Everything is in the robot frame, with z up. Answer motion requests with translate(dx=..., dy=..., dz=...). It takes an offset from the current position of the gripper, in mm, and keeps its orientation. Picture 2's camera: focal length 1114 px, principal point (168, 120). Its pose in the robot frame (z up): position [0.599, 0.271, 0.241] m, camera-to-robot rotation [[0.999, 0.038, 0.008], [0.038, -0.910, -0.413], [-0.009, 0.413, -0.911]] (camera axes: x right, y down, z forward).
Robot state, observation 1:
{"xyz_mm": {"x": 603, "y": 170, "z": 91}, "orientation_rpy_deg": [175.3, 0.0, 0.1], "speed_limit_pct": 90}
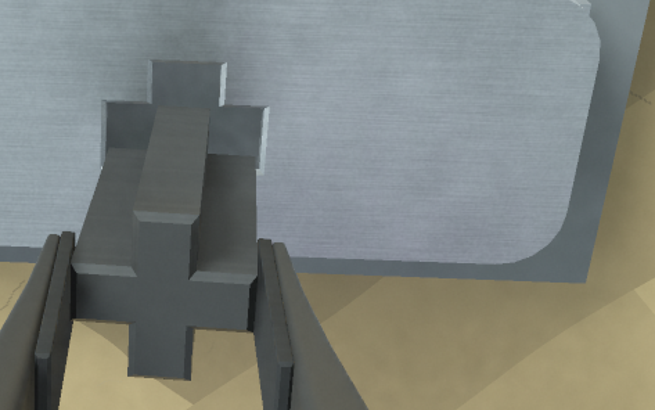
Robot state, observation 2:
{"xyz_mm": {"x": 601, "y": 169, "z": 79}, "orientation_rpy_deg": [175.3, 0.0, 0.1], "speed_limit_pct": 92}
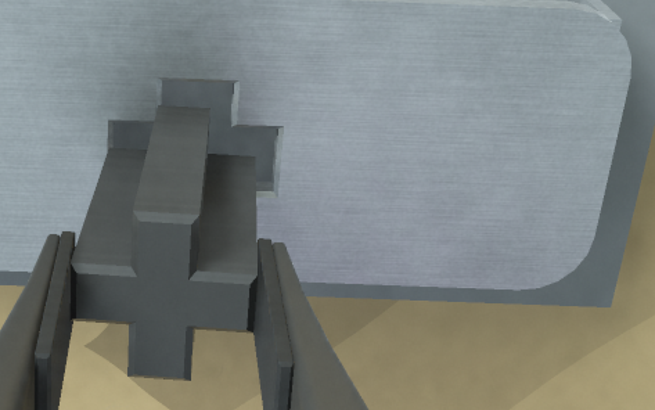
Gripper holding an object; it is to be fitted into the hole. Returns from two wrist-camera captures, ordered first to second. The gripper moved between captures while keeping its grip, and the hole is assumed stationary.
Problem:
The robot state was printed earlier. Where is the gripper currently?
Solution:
{"x": 601, "y": 169, "z": 79}
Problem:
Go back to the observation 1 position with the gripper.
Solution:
translate(dx=2, dy=1, dz=12)
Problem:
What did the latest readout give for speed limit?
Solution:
92%
